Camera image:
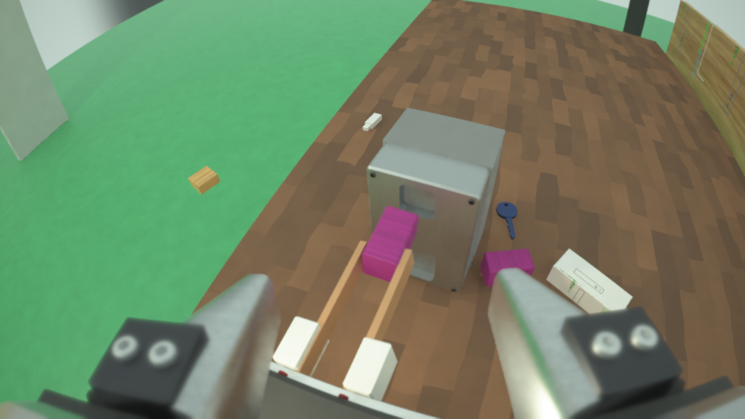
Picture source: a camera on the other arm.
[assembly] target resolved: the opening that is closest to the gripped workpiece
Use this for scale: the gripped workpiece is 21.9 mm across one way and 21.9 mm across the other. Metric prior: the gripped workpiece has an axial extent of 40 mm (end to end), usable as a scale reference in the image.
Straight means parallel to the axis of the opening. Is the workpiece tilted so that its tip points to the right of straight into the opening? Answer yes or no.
no
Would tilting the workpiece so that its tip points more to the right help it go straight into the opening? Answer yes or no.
yes
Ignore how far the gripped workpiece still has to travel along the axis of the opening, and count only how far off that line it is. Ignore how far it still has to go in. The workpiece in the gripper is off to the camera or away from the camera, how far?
Away from the camera, 3.8 mm.
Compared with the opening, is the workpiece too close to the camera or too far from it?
Too far
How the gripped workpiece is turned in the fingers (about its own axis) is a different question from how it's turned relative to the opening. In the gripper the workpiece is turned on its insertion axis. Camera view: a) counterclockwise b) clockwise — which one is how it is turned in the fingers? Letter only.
b
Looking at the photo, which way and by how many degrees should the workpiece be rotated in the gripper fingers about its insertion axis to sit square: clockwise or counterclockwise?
counterclockwise, 12.9°
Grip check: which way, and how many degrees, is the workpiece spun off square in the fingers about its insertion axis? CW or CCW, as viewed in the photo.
CW 12.9°
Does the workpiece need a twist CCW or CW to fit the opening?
It needs a 3.9° twist CCW.
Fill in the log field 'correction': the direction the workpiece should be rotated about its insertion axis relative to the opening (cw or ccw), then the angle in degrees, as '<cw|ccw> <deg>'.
ccw 3.9
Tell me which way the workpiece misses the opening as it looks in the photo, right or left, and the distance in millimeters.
Left, 3.0 millimeters
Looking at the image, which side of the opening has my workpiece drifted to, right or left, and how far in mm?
Left, 3.0 mm
